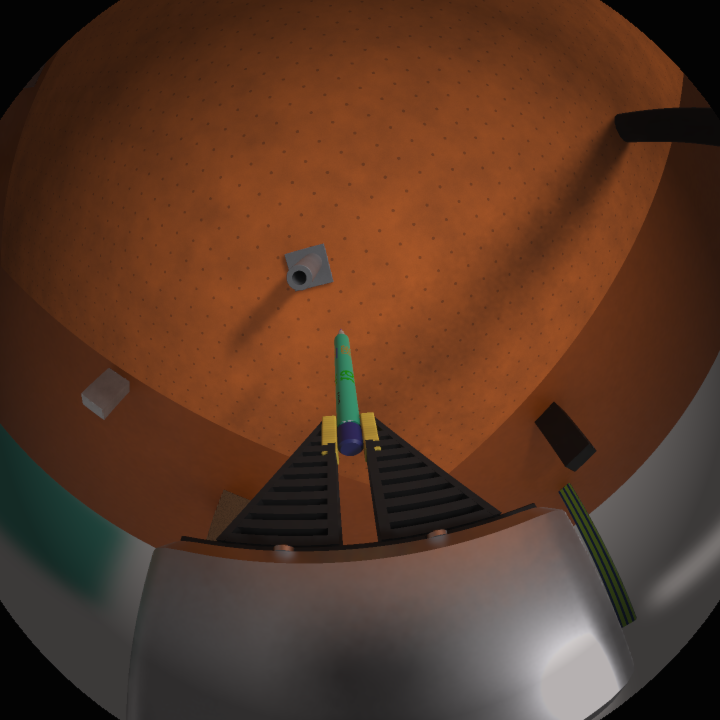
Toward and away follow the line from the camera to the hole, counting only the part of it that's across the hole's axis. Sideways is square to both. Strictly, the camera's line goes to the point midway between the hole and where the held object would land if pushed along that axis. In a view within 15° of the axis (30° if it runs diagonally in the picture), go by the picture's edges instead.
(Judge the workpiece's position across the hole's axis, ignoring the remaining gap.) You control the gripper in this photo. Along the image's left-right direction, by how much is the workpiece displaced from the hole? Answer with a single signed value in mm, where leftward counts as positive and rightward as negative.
-38.9 mm
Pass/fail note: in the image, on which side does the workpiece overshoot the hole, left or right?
Right
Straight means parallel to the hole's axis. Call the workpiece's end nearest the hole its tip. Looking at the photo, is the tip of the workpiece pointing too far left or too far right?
It's pointing too far left.
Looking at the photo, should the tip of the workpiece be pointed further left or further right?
It should be pointed further right.
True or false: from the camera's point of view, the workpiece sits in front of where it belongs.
False
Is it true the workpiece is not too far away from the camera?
No
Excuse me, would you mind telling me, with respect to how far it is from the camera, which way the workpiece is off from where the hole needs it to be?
Too far from the camera
